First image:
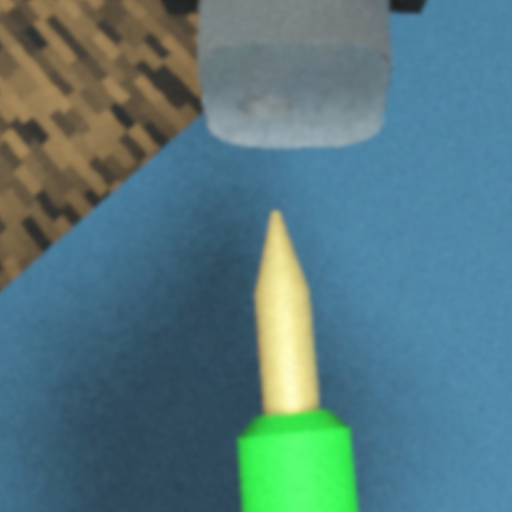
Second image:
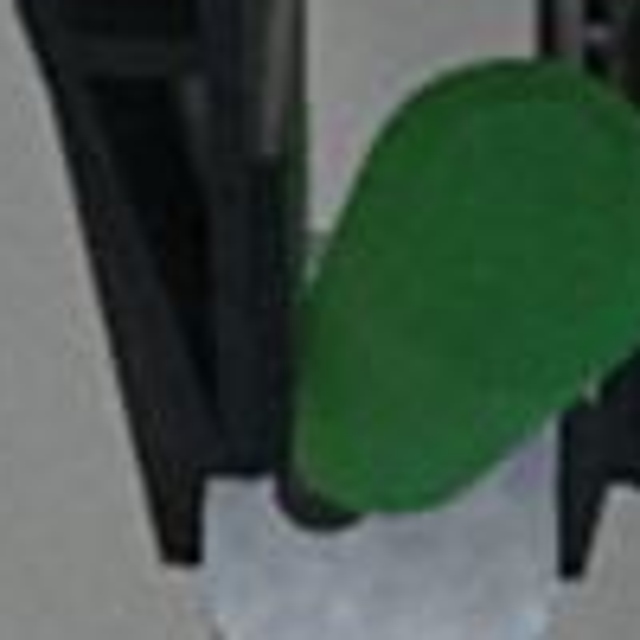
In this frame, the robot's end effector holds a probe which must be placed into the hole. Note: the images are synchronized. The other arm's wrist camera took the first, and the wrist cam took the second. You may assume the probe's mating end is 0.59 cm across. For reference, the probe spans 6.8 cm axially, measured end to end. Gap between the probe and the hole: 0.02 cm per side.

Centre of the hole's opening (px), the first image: (264, 106)
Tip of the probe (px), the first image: (275, 211)
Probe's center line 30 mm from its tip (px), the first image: (299, 499)
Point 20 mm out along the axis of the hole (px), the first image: (263, 278)
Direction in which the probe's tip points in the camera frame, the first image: [-0.10, -0.95, 0.30]
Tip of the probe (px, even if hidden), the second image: (346, 454)
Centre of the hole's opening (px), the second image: (324, 483)
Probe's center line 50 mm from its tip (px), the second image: (461, 302)
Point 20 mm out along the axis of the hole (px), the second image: (326, 389)
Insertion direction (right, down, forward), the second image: [-0.09, 0.18, 0.98]
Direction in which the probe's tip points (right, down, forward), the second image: [-0.17, 0.04, 0.99]
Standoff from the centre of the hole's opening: 12.1 mm
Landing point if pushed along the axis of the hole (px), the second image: (343, 507)
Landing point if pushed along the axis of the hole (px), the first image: (275, 111)
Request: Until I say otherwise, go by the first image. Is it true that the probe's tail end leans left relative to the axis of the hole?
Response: No
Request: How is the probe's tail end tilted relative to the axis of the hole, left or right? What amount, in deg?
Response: Right, 5°
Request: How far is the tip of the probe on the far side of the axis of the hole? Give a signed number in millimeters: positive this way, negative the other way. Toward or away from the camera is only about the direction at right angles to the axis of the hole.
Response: 1.4
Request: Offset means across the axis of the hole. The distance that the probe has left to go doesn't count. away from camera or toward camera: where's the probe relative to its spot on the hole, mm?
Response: away from camera, 1.4 mm
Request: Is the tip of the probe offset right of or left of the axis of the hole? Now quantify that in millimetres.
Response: Right, 1.3 mm
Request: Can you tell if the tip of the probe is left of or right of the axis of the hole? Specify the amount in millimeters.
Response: Right, 1.3 mm
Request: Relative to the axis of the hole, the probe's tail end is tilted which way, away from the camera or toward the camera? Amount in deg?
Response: Away, 8°
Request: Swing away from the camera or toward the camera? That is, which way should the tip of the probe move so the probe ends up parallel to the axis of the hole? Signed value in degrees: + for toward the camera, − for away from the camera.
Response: -8
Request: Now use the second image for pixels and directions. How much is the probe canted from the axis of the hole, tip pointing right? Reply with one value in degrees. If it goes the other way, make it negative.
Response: -5
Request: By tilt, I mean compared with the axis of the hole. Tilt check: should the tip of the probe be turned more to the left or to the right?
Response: right
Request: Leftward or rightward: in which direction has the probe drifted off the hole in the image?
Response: Rightward
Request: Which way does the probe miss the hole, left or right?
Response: right
